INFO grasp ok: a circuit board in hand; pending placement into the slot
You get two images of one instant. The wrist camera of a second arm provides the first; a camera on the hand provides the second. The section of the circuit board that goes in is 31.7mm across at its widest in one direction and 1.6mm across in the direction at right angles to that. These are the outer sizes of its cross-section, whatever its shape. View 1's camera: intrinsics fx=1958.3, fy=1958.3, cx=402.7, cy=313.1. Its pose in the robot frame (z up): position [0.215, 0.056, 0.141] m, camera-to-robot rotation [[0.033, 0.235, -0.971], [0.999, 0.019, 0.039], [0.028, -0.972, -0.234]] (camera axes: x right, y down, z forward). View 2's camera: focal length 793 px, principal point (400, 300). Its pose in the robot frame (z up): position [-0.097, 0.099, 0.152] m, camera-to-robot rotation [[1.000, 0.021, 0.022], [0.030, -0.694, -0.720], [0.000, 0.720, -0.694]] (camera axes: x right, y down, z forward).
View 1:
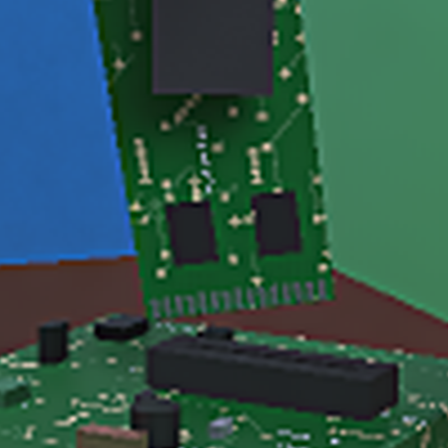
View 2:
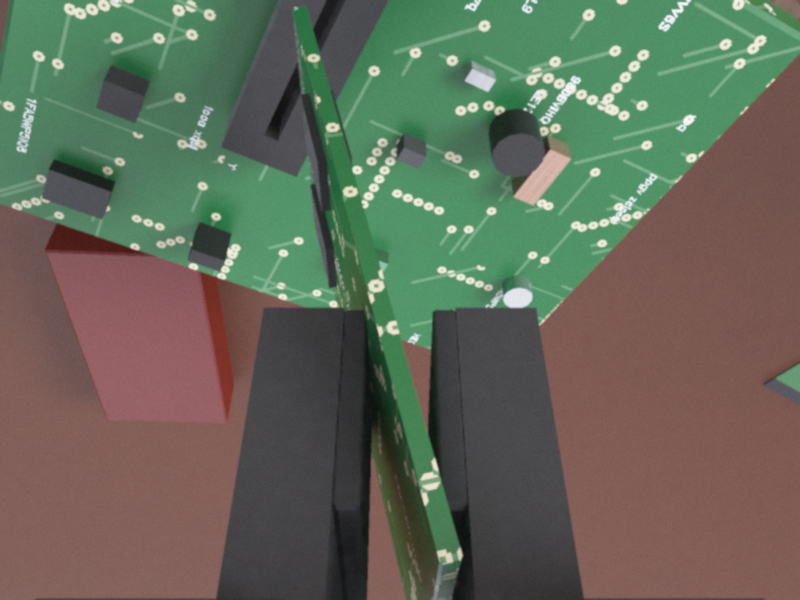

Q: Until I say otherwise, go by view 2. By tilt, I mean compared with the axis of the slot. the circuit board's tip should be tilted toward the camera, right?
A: no
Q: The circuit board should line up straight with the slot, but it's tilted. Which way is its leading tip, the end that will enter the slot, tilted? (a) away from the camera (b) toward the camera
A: b
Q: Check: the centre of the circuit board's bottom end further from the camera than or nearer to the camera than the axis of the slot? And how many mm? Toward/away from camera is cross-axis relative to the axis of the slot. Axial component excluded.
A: Further, 5 mm
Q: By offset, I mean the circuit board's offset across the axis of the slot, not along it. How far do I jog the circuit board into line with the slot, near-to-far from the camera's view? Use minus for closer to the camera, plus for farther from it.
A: -5 mm
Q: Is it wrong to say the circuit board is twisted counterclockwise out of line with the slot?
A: No
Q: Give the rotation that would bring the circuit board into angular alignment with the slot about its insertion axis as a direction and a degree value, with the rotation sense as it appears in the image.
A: clockwise 27.2 deg
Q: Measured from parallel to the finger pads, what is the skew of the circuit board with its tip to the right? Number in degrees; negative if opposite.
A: -13.3
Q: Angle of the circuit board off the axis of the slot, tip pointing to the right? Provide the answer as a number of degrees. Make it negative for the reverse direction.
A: -14.7
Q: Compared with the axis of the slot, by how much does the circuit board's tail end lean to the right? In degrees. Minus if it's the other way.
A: 14.7
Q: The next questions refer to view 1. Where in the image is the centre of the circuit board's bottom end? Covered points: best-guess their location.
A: (241, 308)
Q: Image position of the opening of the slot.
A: (271, 356)
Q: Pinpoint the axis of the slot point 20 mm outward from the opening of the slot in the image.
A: (272, 240)
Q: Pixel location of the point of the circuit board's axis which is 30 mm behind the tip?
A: (217, 143)
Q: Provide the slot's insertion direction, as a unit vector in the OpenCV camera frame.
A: [-0.03, 0.97, 0.23]
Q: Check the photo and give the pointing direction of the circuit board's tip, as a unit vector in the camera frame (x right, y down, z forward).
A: [0.09, 0.88, 0.46]
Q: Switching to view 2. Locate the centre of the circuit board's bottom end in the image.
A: (309, 114)
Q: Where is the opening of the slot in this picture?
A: (314, 46)
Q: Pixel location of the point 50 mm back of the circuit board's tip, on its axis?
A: (398, 463)
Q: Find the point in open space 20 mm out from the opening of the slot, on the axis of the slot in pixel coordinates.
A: (300, 133)
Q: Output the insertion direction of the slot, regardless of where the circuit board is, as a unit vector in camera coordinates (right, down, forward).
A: [0.00, -0.72, 0.69]
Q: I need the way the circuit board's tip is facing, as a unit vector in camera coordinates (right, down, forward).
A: [-0.23, -0.79, 0.57]
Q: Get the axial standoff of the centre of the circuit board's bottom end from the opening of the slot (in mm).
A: 8 mm
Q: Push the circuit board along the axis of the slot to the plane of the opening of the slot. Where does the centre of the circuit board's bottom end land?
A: (314, 81)
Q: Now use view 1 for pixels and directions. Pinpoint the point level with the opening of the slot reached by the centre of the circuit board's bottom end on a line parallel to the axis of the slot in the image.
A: (240, 355)
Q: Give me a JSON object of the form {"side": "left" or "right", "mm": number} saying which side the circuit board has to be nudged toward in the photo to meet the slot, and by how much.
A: {"side": "right", "mm": 5}
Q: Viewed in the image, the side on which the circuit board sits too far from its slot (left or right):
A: Left
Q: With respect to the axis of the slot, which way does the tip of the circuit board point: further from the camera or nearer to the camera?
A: Further
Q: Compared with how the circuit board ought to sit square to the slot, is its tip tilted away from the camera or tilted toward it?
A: Away from the camera
